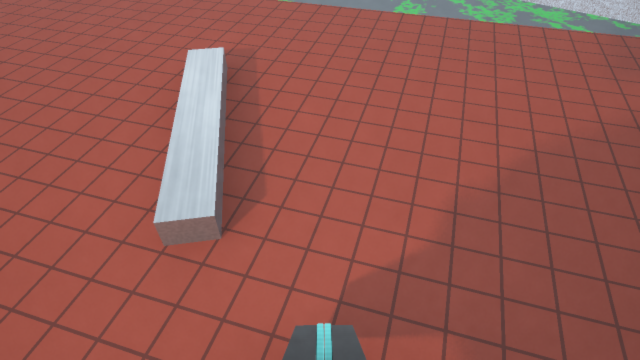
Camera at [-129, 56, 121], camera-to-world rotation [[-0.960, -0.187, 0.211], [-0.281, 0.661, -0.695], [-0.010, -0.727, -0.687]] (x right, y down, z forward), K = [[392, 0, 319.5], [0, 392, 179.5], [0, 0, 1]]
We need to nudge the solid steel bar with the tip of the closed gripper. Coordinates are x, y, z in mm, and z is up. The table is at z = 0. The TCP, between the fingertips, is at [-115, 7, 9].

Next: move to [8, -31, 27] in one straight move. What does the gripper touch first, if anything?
Nothing

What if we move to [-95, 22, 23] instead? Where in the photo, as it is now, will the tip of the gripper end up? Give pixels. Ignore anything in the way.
[231, 349]

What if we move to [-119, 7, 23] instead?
[338, 321]

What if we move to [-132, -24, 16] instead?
[400, 256]
